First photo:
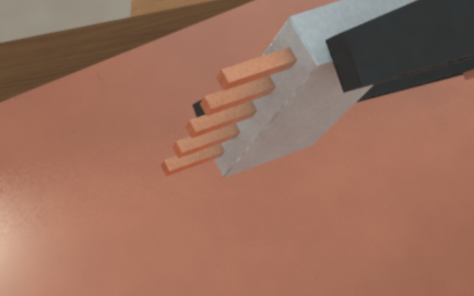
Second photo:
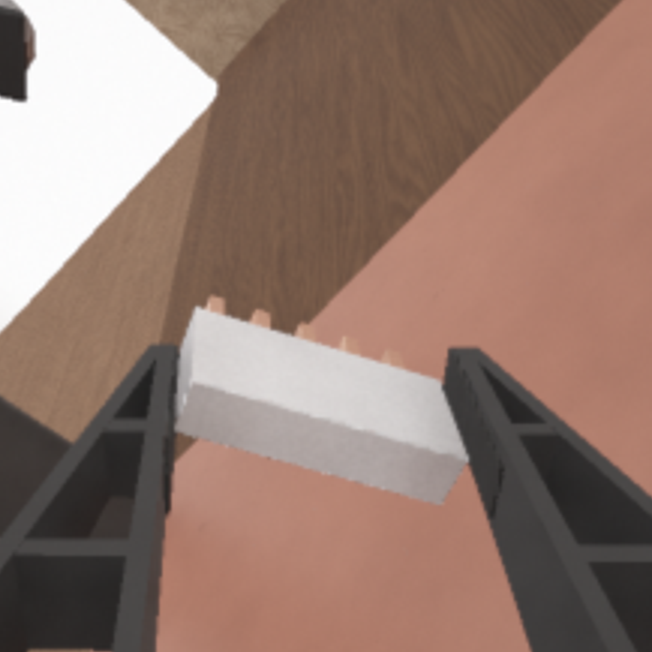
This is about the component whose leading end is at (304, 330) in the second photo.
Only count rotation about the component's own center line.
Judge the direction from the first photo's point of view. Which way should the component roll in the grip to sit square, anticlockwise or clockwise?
clockwise
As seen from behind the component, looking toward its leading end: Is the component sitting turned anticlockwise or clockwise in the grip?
clockwise
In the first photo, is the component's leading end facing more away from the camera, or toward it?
toward
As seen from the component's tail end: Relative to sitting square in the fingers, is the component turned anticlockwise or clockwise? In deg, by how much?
clockwise, 18°
